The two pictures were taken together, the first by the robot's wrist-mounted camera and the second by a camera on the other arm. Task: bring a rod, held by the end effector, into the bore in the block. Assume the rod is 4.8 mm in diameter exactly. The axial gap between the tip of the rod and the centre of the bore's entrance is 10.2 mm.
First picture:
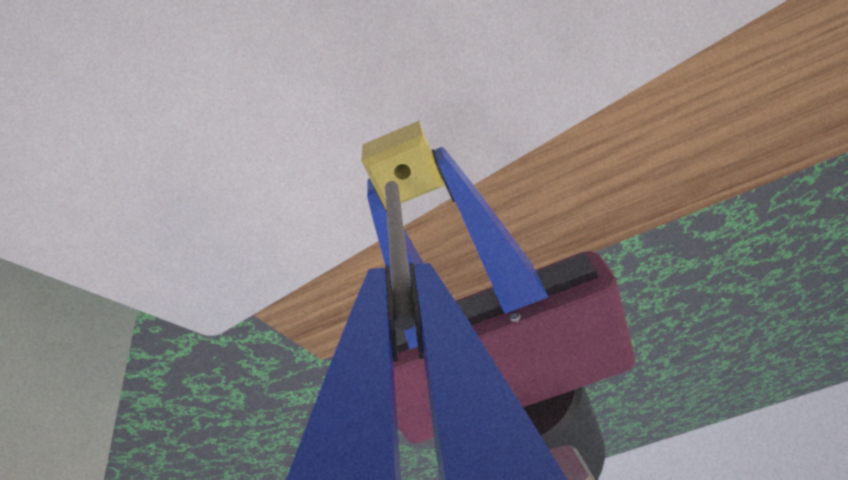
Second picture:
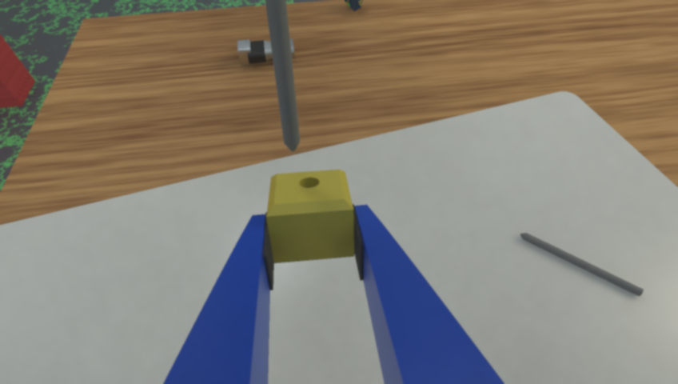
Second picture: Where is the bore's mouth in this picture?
(309, 182)
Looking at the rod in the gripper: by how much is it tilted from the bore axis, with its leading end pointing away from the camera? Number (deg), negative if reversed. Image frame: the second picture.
4
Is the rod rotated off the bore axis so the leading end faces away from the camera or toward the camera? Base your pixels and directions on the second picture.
away
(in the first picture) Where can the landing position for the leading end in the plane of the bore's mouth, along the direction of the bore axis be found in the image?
(390, 171)
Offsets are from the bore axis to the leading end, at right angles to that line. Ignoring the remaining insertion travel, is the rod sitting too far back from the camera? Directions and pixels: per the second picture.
Yes.
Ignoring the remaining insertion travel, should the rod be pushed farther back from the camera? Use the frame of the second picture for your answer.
No.
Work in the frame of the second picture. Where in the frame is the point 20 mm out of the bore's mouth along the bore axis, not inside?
(303, 119)
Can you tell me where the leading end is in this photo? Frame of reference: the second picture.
(292, 150)
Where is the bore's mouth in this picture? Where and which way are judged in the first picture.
(402, 171)
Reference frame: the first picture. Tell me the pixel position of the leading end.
(391, 183)
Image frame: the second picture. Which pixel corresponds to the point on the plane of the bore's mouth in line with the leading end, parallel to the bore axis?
(296, 180)
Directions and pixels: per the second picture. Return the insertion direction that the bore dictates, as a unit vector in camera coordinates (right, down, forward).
[0.03, 0.84, 0.54]
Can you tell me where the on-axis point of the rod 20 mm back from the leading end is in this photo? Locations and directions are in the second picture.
(285, 83)
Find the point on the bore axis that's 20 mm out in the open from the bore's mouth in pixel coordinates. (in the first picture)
(405, 195)
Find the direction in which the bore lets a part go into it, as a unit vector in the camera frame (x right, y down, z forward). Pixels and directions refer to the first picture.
[-0.08, -0.52, 0.85]
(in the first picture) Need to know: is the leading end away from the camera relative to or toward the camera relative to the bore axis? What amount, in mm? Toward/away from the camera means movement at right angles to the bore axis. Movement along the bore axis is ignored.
0.4 mm toward
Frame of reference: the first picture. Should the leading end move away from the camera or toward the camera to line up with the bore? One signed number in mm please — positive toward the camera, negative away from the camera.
-0.4
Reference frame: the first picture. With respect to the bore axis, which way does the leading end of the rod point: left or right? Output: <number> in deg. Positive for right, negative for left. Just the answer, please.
-1
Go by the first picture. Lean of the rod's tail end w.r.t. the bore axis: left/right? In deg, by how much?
1 degree right
